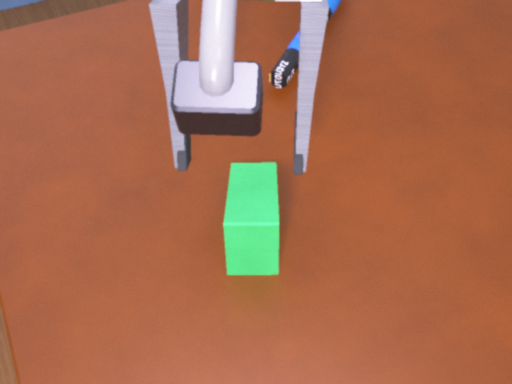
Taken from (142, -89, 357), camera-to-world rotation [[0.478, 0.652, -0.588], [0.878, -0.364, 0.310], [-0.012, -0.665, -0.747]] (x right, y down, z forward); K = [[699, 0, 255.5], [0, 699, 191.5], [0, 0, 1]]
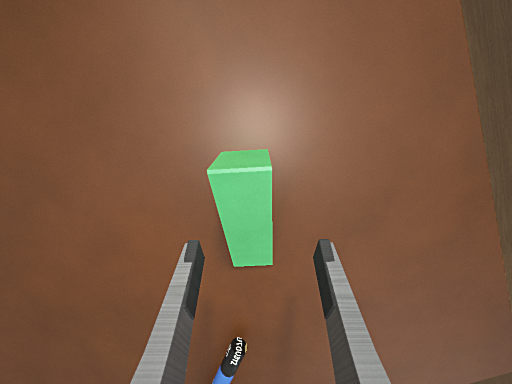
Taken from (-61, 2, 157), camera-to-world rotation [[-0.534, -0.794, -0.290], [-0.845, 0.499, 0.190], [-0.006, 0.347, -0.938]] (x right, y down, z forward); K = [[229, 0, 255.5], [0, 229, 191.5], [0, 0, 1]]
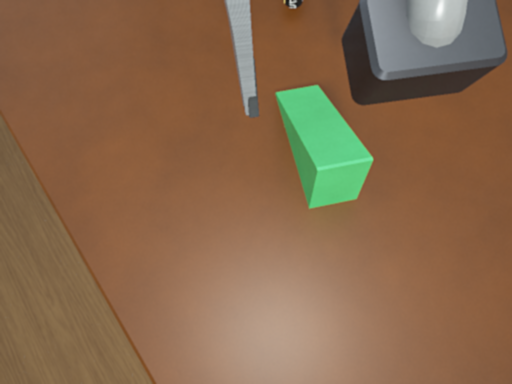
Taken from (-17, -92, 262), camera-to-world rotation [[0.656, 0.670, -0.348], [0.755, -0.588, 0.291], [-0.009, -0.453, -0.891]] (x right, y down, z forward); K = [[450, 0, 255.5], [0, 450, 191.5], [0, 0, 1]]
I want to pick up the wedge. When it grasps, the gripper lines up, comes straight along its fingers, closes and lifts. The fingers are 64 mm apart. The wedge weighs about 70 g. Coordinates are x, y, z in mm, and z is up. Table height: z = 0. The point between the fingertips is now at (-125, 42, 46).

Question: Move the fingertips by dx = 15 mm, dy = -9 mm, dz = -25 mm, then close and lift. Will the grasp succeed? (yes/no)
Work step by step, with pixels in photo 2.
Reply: Open fingertips: (208, 203) and (308, 203)
Their height above the table: 21 mm
Way in: clear.
The fingers overlap it by 12 mm from their tips.
Width at the pads: 31 mm
Once gripped, the pads press on it head-on.
Weight: about 70 g
Center of mass: (247, 204)
The pads can hold that.
Answer: yes
